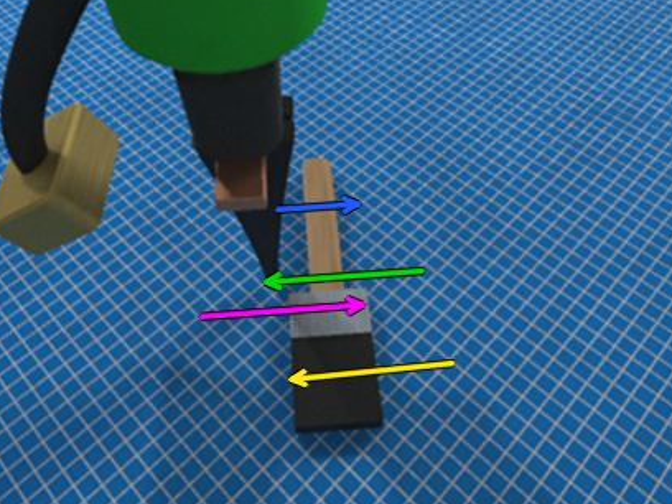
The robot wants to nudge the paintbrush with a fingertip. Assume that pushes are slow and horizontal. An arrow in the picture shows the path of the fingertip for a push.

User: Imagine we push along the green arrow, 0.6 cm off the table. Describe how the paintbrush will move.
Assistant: It slides, and turns counterclockwise by about 30° (seen from above).

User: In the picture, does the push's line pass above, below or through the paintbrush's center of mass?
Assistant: Above it

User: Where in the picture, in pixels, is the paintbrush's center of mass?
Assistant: [327, 298]

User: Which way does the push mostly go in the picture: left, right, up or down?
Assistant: left

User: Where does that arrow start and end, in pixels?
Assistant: From [422, 270] to [266, 282]
